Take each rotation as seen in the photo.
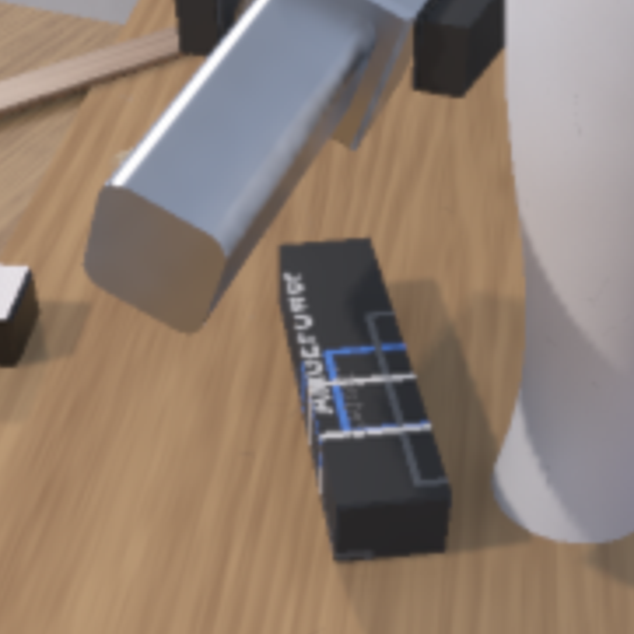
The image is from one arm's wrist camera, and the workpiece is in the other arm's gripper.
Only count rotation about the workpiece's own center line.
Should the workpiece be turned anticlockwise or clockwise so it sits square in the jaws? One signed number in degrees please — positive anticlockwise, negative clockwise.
21.6
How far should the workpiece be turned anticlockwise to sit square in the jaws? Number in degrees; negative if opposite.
21.6
